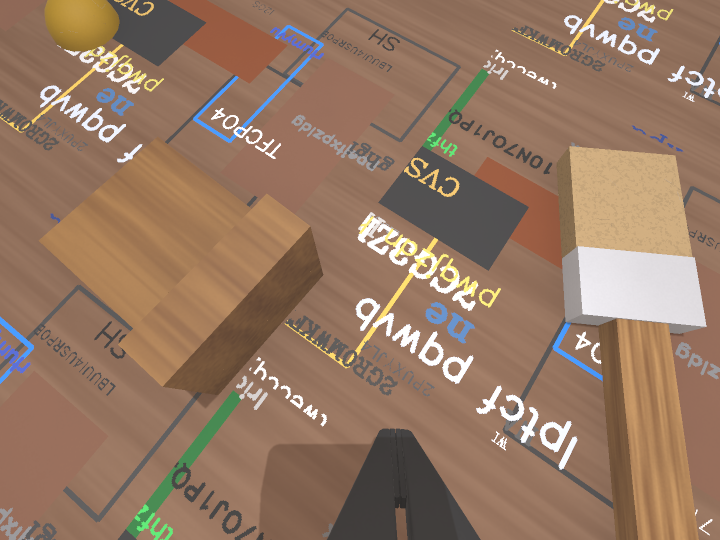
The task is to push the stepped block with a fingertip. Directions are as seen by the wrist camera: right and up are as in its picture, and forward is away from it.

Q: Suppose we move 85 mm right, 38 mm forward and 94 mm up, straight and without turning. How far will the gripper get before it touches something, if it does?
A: All the way

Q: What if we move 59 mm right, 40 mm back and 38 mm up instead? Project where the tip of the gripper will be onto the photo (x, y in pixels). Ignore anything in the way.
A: [713, 322]

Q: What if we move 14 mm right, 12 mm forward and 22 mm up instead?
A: [434, 351]

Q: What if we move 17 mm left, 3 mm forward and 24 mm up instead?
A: [337, 350]

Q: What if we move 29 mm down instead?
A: [394, 531]

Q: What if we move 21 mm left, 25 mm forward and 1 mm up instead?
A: [330, 402]

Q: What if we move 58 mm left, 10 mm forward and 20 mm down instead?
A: [207, 483]
